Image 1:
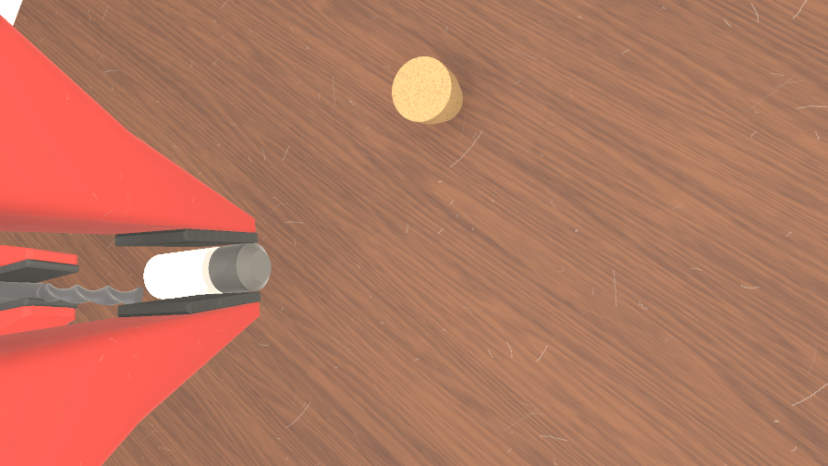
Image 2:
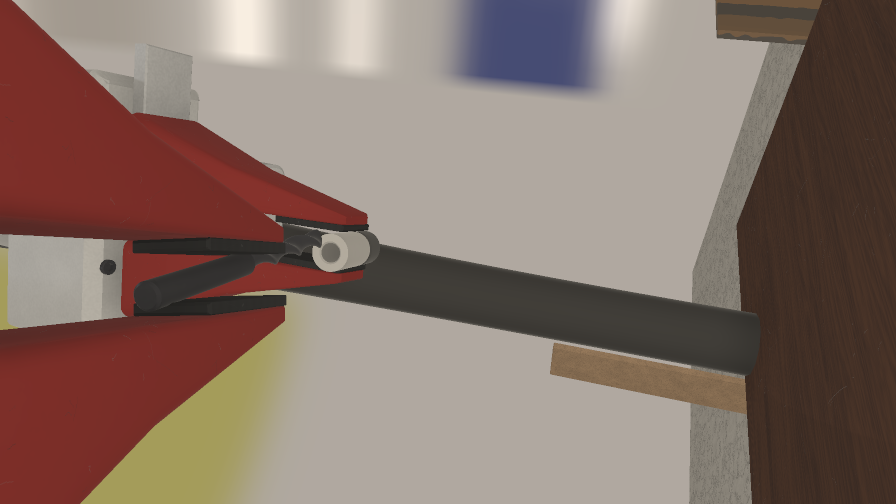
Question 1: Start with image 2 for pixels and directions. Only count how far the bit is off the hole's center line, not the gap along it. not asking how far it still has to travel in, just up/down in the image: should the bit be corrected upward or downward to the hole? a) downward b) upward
a
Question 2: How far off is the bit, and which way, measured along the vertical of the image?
4 mm toward the top
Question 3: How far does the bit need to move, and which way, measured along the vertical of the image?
4 mm toward the bottom
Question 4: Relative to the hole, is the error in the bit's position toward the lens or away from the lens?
Toward the lens
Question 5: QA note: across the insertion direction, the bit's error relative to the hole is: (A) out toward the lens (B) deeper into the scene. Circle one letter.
A
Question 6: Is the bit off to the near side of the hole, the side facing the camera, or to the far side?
near
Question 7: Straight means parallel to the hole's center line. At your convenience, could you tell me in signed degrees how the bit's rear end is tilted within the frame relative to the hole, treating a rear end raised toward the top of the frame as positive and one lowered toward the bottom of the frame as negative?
-5°
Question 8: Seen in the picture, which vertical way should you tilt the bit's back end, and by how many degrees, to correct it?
Up, 5°
